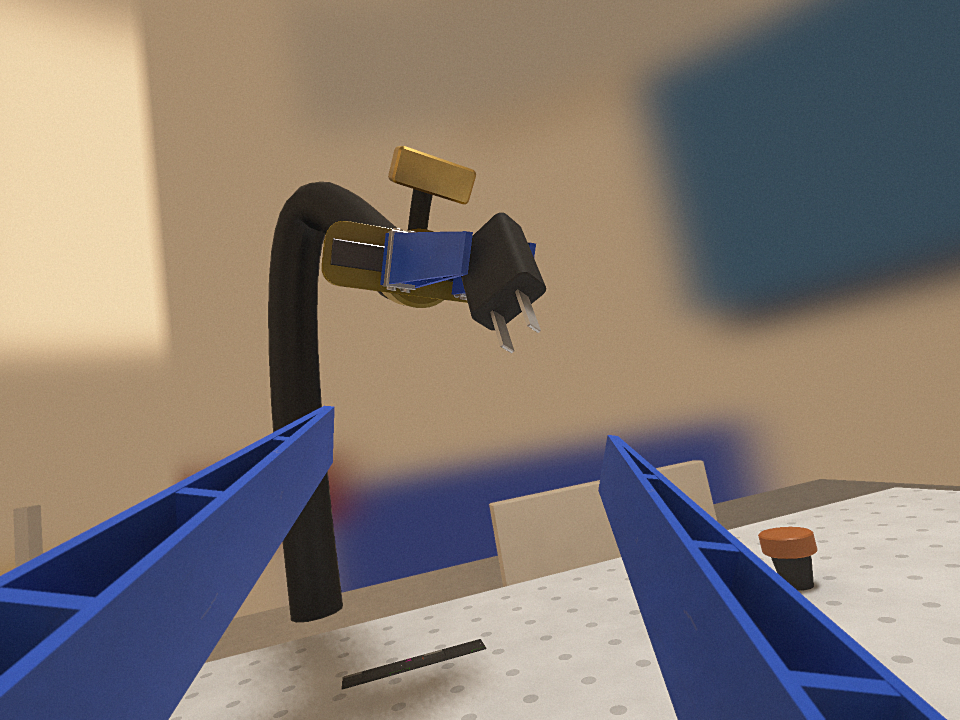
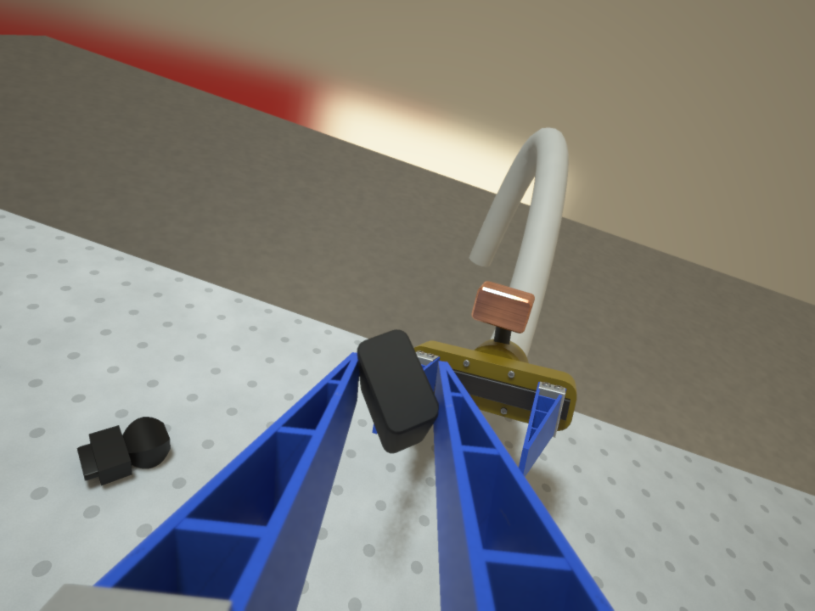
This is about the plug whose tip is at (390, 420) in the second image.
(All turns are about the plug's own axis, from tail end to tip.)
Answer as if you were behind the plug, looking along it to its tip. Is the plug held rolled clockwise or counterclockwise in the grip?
counterclockwise
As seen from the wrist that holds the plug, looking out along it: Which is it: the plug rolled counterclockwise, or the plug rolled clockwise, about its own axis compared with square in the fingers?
counterclockwise
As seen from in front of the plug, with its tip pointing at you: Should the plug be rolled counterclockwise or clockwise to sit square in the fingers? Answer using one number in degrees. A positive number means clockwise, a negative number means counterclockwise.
-28
